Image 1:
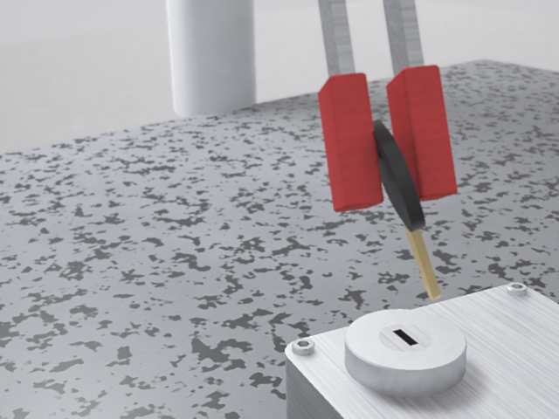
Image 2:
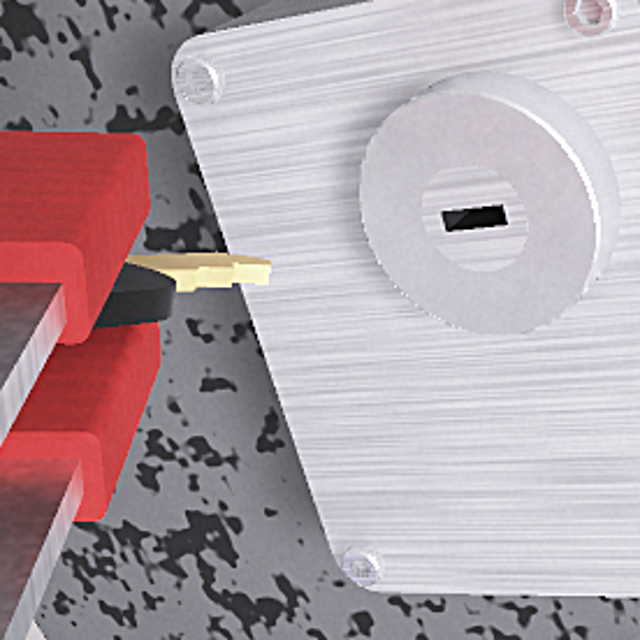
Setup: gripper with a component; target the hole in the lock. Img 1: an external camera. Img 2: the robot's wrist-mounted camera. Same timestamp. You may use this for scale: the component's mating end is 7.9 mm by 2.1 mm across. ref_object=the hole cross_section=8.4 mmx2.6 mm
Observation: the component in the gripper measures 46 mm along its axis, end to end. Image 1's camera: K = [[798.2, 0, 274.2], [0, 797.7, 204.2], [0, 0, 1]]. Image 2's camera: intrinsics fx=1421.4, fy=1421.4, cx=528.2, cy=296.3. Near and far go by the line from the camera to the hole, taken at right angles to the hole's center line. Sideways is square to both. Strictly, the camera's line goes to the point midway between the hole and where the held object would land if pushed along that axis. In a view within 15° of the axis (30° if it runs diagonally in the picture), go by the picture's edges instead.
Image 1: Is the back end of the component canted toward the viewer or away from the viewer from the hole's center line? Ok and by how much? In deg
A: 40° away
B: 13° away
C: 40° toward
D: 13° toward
D
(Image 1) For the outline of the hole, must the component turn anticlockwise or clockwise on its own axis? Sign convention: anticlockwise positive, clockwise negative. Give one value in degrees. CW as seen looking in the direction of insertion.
+17
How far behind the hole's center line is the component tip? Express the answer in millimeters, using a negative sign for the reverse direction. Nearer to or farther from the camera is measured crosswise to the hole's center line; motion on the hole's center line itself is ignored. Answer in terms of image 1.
-15.5
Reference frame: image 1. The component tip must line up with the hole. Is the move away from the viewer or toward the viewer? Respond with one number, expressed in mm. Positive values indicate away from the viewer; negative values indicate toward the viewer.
+15.5
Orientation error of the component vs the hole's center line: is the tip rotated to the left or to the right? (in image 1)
Right
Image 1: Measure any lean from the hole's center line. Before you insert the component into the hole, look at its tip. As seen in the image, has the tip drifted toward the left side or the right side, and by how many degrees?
The right side, 17 degrees
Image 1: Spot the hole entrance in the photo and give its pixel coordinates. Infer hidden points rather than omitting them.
[405, 337]
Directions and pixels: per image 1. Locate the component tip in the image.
[434, 296]
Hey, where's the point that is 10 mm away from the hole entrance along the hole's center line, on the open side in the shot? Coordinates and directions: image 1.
[406, 303]
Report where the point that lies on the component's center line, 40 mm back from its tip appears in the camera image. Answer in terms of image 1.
[386, 152]
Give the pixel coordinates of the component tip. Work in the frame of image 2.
[261, 267]
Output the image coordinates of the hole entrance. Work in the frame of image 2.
[474, 218]
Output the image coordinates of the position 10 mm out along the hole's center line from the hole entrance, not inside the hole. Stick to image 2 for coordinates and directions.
[438, 250]
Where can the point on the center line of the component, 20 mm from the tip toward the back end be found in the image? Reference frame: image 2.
[138, 274]
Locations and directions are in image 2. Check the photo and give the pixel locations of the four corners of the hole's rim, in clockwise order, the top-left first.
[440, 211], [502, 204], [508, 225], [446, 231]
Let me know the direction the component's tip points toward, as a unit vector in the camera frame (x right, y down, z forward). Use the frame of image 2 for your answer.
[0.44, -0.05, 0.90]
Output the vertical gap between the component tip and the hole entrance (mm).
20.5 mm
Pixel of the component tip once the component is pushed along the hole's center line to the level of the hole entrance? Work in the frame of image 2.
[349, 202]
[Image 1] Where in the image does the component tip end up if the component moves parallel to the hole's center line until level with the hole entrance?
[430, 372]
